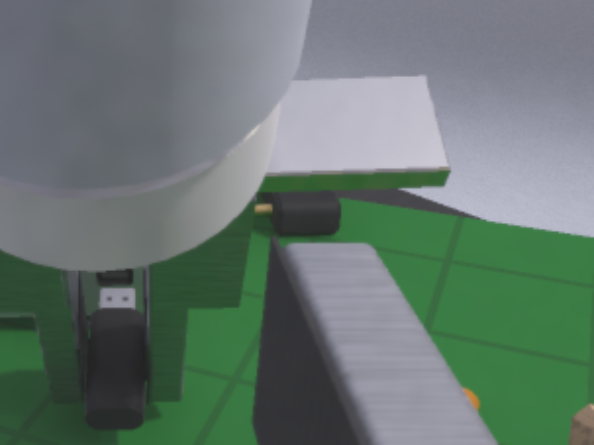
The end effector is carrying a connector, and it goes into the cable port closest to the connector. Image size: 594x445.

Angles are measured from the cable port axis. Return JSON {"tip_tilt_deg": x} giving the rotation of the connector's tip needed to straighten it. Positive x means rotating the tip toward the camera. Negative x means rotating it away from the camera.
{"tip_tilt_deg": -12}

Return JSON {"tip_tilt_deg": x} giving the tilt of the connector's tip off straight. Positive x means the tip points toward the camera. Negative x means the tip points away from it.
{"tip_tilt_deg": 12}
